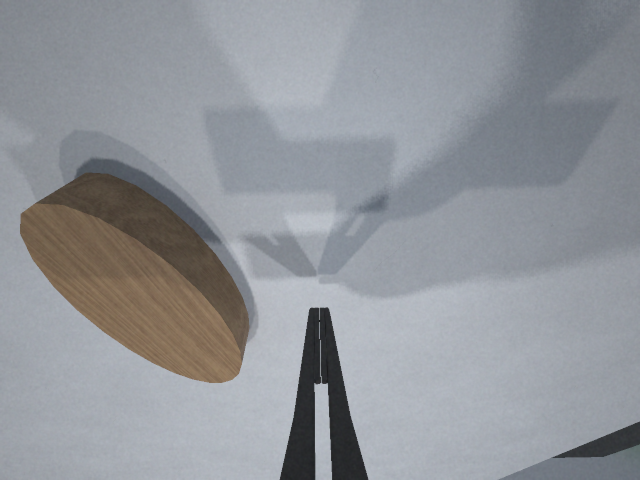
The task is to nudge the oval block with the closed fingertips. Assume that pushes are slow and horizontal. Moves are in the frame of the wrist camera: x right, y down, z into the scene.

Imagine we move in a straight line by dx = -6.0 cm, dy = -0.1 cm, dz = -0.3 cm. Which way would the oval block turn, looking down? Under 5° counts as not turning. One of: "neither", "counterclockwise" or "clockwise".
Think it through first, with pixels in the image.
The push goes from (319, 309) to (185, 309).
In the image, it goes mostly left.
The center of mass is at (170, 303). Projected to the push's height, it's at (166, 311).
The push's line passes through the center of mass.
Pushing left, through the center of mass, slides it with almost no turn.
Answer: neither

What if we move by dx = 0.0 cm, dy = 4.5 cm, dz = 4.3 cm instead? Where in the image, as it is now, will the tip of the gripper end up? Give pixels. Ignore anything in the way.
(319, 362)

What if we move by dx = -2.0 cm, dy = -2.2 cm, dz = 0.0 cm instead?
(276, 260)
